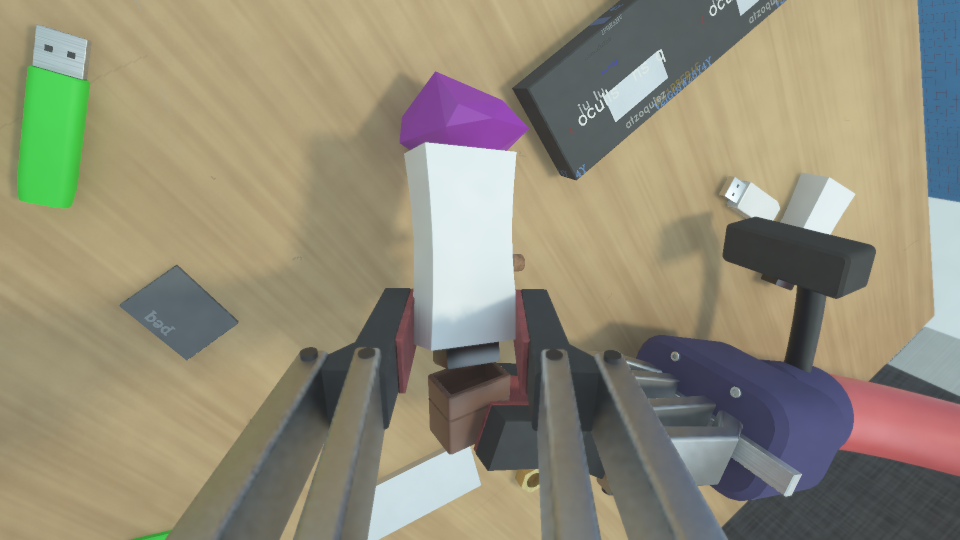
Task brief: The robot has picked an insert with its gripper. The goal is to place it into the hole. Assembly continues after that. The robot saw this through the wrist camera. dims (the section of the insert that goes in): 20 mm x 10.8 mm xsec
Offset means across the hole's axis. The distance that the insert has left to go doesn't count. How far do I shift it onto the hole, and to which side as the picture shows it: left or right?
1 mm to the right
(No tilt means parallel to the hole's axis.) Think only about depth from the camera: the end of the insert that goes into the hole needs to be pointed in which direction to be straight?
Away from the camera
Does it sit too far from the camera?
Yes.
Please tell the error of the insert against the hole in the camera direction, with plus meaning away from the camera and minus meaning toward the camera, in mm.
+2 mm
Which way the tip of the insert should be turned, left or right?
It should be turned to the left.
